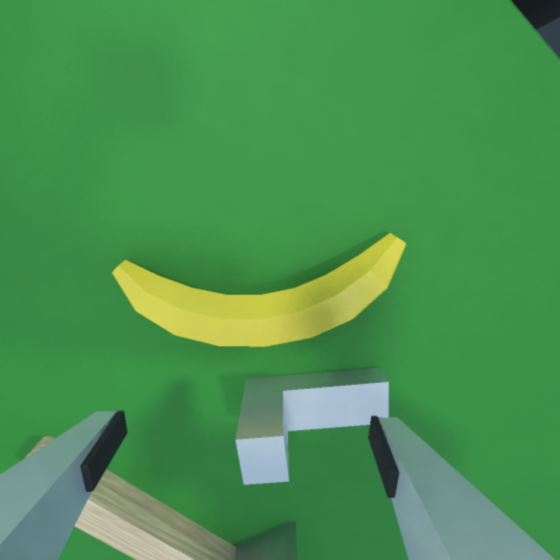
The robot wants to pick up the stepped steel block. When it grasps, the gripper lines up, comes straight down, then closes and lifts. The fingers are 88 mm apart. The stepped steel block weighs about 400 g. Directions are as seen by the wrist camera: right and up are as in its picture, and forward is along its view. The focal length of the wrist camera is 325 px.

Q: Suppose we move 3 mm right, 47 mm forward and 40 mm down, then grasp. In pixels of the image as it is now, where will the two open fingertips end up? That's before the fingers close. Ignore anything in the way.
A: [176, 460] and [350, 464]

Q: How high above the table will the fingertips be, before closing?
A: 38 mm

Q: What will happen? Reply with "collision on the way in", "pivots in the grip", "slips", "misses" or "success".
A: success

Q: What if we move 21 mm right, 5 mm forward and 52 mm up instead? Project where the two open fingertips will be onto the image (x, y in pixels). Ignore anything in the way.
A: [188, 276] and [421, 282]

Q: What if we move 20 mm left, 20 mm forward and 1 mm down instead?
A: [102, 403] and [309, 407]
